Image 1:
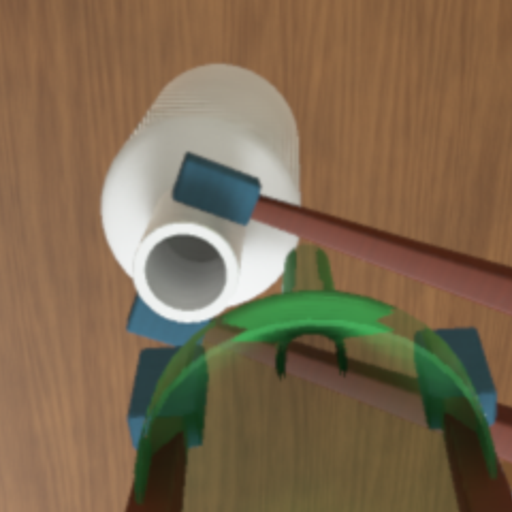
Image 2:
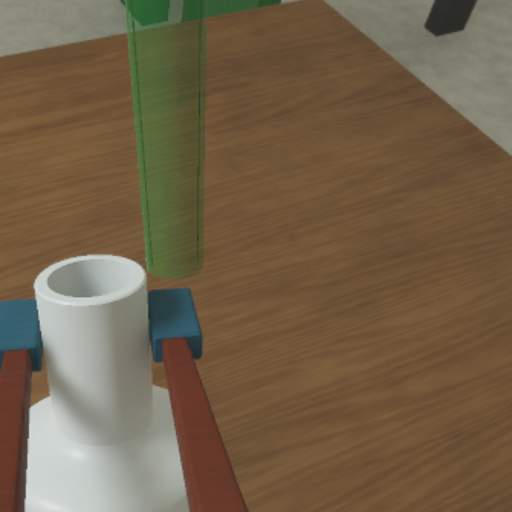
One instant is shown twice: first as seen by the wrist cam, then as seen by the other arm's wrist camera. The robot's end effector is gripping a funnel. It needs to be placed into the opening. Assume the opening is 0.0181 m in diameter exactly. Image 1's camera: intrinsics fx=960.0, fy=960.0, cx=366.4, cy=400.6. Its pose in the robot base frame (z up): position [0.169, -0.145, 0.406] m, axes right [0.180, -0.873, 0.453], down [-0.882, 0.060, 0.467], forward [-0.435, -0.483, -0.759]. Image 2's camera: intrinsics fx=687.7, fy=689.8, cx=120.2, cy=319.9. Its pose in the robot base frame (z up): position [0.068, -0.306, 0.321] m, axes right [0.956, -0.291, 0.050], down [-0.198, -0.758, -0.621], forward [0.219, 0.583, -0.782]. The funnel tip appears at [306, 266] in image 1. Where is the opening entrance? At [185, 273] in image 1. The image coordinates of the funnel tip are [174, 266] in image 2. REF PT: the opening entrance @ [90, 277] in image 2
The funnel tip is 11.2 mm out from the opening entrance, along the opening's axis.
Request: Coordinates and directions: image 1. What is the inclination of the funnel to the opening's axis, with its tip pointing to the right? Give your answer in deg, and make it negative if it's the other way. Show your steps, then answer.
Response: Tip at [306, 266]
50 mm back along its center line: [311, 367]
If it were straight, that would be at [311, 367]
The difference has a component of 0.0 px to the right
At about 6.14 px/mm, that's 0.0 / 6.14 = 0.0 mm
Its back end leans asin(0.0 / 50) = 0° that way
Final answer: 0
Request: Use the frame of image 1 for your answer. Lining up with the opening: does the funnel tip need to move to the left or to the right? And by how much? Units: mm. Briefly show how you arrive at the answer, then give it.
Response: Tip at [306, 266], opening at [185, 273]
Gap along the axis ≈ 11.2 mm
Pushed straight in, it lands at [306, 249]
Its miss has a component of 116.3 px to the right
Scale that way ≈ 4.6 px/mm
Offset = 116.3 / 4.6 = 25.3 mm
Final answer: Left, 25.3 mm
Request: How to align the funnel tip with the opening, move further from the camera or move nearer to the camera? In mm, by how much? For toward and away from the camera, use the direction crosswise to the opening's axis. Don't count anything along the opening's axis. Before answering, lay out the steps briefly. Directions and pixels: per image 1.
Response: Image 1: tip at [306, 266], opening at [185, 273]
Image 2: tip at [174, 266], opening at [90, 277]
Let g be the gap along the axis, d the offset away from image 1's camera, and s the offset to the right in image 1
s ≈ 25.3 mm
In image 1 it looks -8.8 mm out along the axis: 0.35 g + 0.92 d - 0.16 s = -8.8
In image 2 it looks 0.3 mm out along the axis: 0.9 g - 0.09 d - 0.42 s = 0.3
Solving: g = 11.2 mm, d = -9.4 mm
Final answer: Further, 9.4 mm
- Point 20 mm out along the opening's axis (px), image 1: [176, 306]
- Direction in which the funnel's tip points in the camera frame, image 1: [-0.07, -0.45, 0.89]
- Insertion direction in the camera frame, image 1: [-0.07, -0.45, 0.89]
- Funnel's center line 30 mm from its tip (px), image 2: [168, 85]
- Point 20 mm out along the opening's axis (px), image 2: [80, 183]
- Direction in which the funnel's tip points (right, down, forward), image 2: [0.07, 0.87, 0.49]
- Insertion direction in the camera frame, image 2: [0.07, 0.87, 0.49]
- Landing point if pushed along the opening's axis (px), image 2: [176, 323]
